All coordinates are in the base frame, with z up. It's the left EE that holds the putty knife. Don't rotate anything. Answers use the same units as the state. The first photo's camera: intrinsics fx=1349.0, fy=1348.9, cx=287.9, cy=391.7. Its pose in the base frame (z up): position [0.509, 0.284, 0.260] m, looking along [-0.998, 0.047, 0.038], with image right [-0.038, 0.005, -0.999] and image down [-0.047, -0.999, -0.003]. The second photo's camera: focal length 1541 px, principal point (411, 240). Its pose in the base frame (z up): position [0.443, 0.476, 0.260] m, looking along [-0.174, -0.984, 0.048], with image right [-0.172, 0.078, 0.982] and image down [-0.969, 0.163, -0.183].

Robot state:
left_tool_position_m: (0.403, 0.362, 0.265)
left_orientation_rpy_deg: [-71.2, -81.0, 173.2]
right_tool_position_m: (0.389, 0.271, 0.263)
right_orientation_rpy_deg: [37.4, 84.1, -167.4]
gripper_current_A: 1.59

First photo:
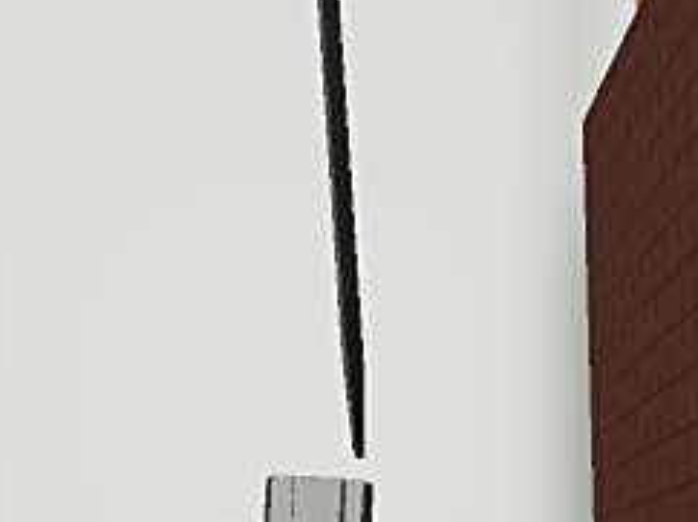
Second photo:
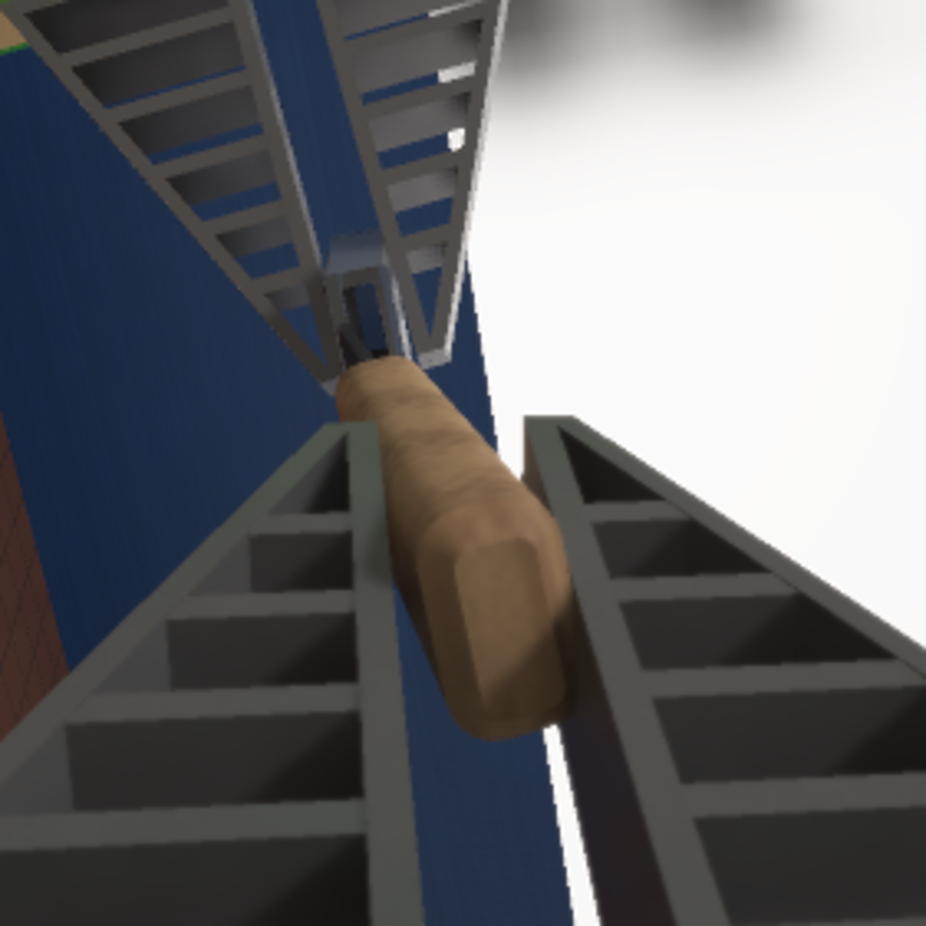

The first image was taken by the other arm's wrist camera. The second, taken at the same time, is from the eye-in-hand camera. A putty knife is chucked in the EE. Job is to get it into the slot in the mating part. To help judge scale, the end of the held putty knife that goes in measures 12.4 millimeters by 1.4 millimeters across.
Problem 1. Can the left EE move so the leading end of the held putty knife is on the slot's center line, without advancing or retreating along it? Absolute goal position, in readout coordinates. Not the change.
(0.405, 0.362, 0.268)
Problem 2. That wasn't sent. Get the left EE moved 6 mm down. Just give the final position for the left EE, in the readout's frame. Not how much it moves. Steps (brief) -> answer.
Now at (0.403, 0.362, 0.265)
Move by (0.000, 0.000, -0.006)
x: 0.403 + 0.000 = 0.403
y: 0.362 + 0.000 = 0.362
z: 0.265 - 0.006 = 0.259
Answer: (0.403, 0.362, 0.259)
